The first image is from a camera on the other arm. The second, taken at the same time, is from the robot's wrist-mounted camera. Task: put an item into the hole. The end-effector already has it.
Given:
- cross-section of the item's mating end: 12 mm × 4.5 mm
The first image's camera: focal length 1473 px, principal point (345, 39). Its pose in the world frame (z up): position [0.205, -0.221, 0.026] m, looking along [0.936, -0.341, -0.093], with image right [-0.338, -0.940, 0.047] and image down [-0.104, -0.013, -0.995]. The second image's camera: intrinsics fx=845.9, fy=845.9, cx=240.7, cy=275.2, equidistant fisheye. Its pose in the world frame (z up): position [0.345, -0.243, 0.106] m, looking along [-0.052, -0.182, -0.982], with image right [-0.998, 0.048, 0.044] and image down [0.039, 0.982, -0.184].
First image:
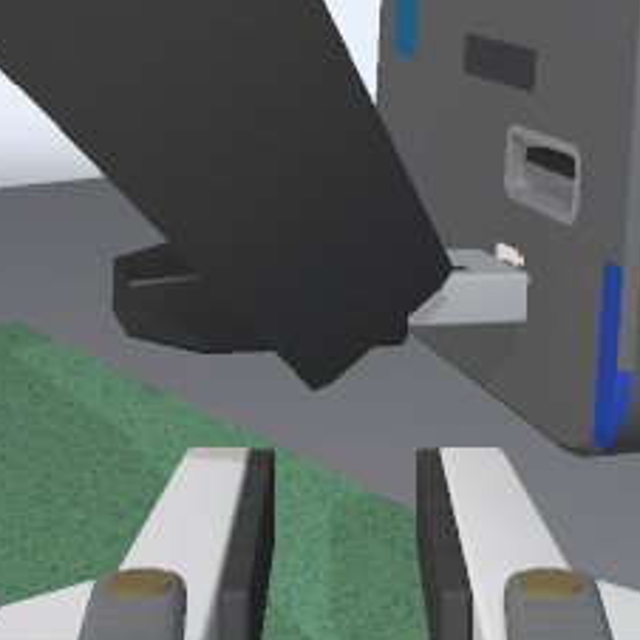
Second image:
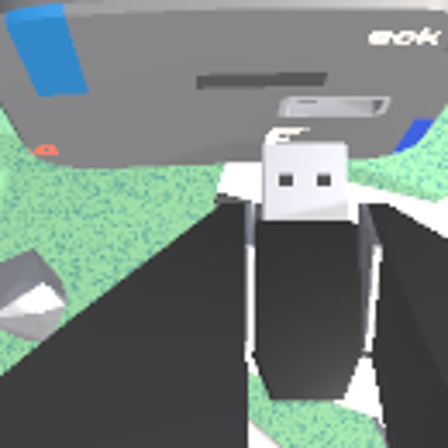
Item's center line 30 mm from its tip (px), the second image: (306, 354)
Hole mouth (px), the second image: (334, 106)
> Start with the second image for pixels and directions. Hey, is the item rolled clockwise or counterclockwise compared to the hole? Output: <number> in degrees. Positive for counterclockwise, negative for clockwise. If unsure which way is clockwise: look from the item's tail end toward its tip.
3
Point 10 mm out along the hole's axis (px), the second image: (340, 177)
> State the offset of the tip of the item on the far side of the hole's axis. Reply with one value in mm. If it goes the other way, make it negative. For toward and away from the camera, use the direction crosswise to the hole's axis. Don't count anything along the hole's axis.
10.7
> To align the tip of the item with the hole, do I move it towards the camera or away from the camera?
Towards
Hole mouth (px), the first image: (540, 172)
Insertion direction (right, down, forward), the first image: [0.94, 0.01, 0.34]
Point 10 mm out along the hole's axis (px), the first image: (442, 174)
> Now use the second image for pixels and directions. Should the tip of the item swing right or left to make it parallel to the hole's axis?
Left
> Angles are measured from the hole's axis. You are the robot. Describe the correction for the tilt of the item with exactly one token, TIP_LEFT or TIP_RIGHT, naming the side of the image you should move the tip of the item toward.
TIP_LEFT
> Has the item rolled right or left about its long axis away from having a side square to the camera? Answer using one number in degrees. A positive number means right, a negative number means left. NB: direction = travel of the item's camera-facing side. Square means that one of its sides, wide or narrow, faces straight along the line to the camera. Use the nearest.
4
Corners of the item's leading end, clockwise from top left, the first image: (480, 248), (530, 274), (528, 322), (478, 293)
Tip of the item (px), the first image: (503, 284)
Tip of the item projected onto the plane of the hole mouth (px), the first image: (519, 283)
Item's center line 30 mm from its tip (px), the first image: (192, 293)
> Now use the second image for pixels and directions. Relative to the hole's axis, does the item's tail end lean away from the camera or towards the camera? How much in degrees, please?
Towards, 1 degree
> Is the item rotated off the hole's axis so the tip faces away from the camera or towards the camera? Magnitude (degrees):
Away, 1 degree
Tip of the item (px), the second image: (303, 147)
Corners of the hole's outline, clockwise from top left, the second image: (288, 100), (384, 98), (376, 113), (284, 114)
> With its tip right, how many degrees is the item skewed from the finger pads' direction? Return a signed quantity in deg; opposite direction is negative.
0
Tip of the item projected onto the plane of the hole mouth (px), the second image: (302, 135)
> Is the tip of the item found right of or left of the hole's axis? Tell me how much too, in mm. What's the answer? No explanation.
Left, 4.7 mm
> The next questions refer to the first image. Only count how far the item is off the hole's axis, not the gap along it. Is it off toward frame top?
No
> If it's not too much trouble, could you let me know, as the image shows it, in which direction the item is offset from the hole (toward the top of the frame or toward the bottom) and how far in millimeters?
Toward the bottom of the frame, 10.3 mm
